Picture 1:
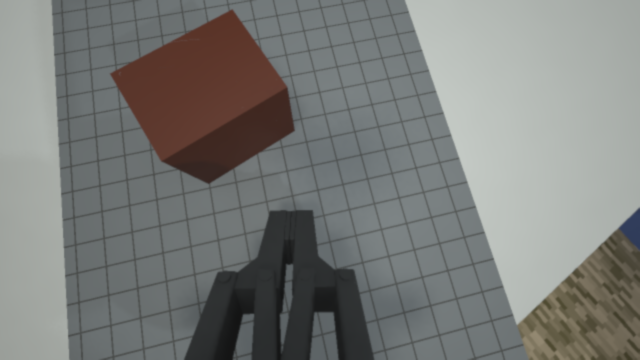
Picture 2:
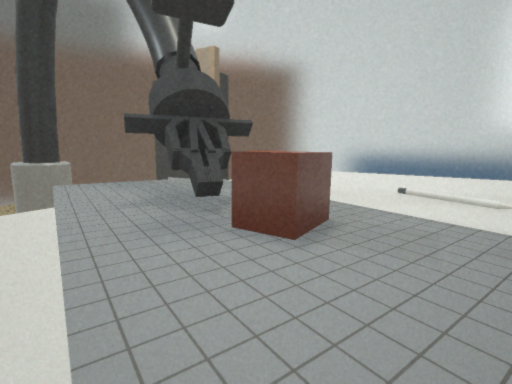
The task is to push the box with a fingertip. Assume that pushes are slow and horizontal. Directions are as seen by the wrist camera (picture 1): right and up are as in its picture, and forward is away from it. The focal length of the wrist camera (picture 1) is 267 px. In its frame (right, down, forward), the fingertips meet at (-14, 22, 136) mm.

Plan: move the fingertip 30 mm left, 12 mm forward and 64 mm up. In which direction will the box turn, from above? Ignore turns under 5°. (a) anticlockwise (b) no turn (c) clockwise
a
